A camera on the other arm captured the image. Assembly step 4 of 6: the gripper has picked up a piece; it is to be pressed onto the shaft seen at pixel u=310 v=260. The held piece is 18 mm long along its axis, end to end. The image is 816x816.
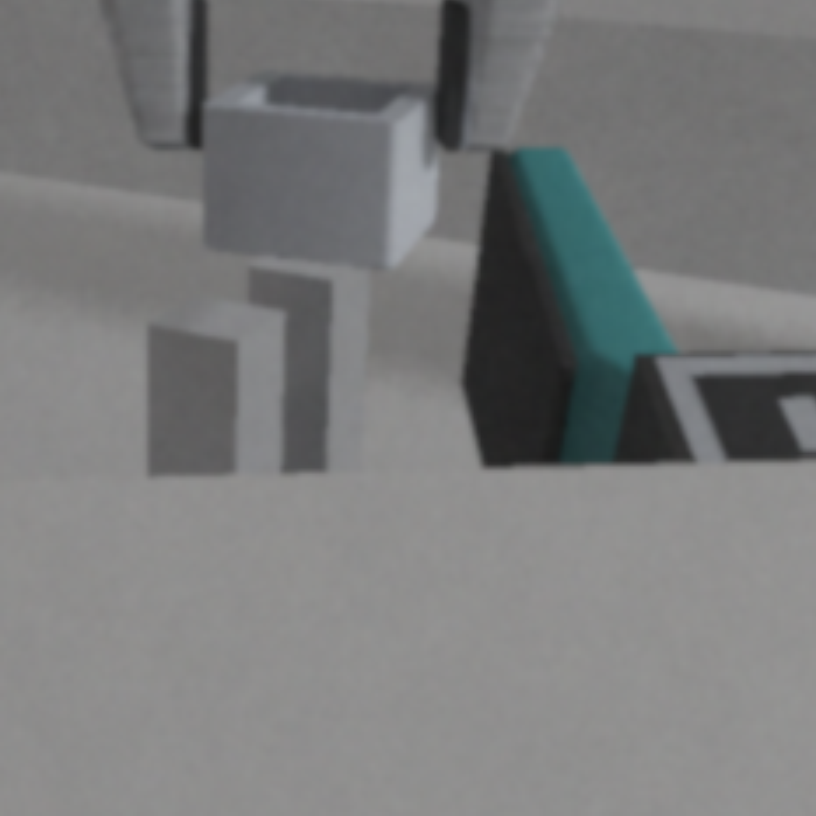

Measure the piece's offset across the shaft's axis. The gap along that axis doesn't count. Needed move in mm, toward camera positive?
-27 mm

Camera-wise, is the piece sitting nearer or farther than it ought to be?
nearer

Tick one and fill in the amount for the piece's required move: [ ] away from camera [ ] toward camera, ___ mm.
Away from camera, 27 mm

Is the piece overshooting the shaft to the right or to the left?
right

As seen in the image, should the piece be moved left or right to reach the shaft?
Left
